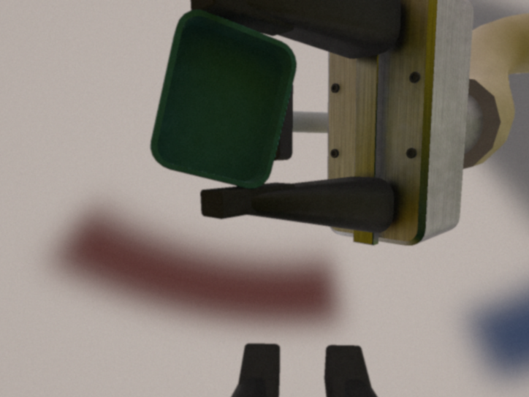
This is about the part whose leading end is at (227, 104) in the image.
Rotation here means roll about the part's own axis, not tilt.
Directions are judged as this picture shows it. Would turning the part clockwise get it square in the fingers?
no
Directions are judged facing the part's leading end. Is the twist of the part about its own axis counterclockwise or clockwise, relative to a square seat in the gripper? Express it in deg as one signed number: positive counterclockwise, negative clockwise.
-16
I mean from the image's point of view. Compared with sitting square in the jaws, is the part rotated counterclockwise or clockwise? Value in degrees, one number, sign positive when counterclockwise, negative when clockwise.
-16
